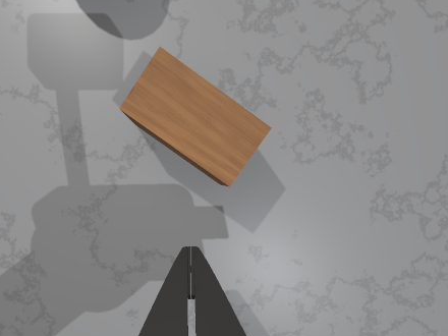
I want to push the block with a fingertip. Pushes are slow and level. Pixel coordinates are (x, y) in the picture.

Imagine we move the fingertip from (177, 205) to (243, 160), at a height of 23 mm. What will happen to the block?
It slides, and turns counterclockwise by about 25° (seen from above).
